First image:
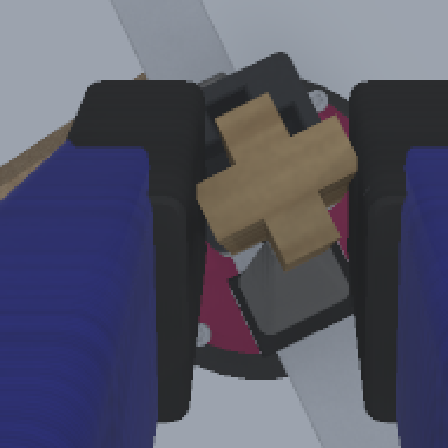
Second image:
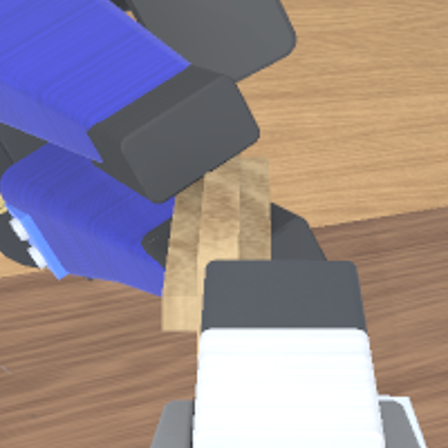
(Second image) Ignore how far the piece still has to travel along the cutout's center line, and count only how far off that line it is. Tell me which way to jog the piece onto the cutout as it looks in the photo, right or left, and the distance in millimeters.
Right, 7.9 millimeters
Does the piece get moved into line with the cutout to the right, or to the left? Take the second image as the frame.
right
